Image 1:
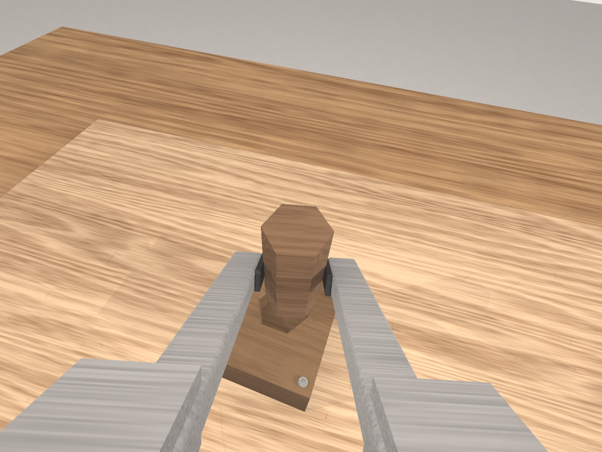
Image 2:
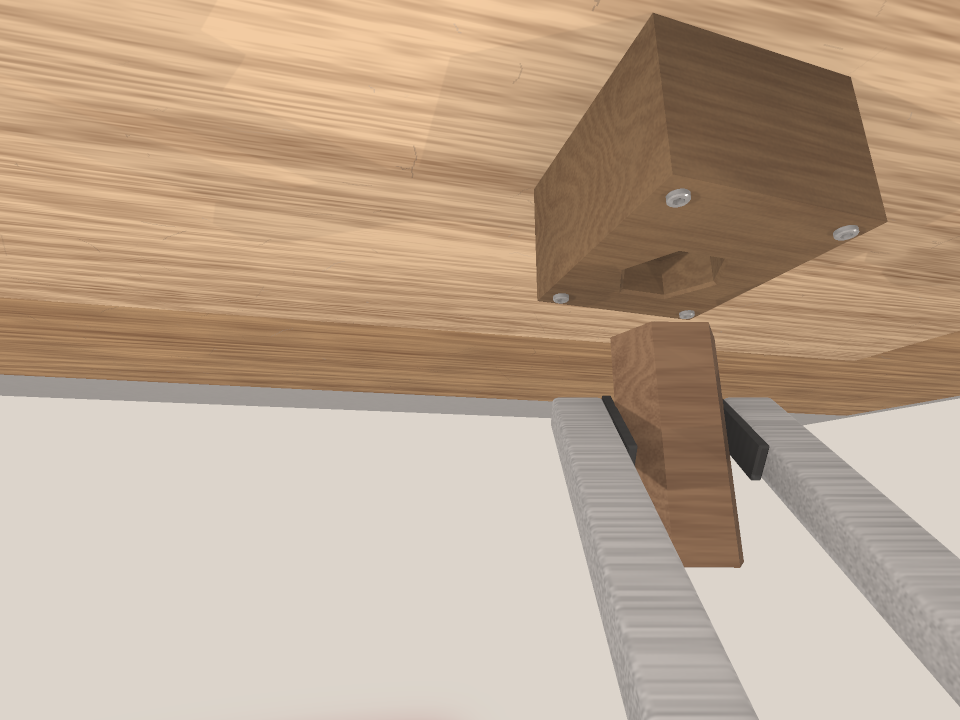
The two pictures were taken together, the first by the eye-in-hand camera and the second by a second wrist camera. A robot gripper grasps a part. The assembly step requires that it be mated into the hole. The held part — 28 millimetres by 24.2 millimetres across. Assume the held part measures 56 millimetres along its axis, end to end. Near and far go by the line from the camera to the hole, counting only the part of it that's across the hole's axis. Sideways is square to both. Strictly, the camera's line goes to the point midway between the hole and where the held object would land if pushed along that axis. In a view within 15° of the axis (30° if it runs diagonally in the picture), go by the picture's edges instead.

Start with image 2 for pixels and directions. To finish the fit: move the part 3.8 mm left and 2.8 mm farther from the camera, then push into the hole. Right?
Not yet. That move goes the wrong way. Roll the part 17° clockwise, as seen from its tail end. Shift the part 3.8 mm right and 2.8 mm farther from the camera. Then guide it straight in.
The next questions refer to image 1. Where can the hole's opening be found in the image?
(283, 306)
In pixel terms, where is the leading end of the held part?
(292, 294)
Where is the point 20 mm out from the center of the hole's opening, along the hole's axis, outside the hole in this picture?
(283, 290)
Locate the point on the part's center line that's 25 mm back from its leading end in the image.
(294, 270)
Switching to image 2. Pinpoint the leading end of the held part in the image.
(662, 337)
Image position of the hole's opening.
(670, 277)
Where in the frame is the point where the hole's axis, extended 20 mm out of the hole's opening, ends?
(678, 345)
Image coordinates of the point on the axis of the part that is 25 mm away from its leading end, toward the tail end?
(671, 431)
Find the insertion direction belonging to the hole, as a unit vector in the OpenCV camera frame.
[0.00, -0.96, 0.28]
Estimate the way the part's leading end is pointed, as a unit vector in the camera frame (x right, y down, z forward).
[0.01, -0.96, 0.28]
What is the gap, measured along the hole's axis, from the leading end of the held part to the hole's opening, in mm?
18.2
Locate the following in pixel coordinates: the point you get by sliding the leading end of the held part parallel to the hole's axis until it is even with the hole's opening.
(655, 275)
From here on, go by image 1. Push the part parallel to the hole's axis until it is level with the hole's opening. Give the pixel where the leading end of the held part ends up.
(291, 309)
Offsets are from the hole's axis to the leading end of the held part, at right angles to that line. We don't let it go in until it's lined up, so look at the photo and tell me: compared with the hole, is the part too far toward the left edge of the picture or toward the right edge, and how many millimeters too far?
Toward the right edge, 4.6 mm
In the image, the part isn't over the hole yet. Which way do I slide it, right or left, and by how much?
Left, 4.6 mm
